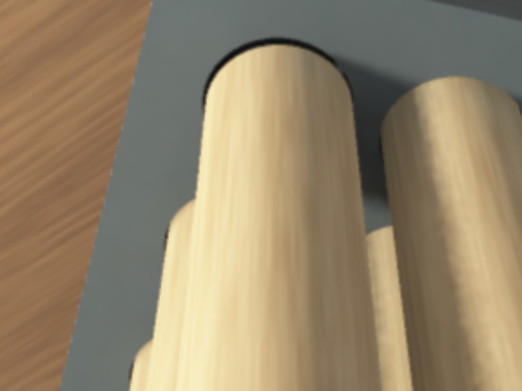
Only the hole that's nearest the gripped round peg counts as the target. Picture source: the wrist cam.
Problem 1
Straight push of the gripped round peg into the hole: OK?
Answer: Yes. It's lined up and straight, so guide it straight in.
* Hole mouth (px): [277, 103]
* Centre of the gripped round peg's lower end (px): [279, 109]
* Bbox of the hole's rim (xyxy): [202, 37, 353, 167]
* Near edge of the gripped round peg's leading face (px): [280, 45]
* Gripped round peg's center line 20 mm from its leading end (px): [279, 221]
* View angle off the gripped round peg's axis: 35°
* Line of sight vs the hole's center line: 35°
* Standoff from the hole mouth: 1 mm
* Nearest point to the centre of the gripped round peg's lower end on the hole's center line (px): [277, 109]
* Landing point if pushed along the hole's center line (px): [279, 103]
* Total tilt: 1°
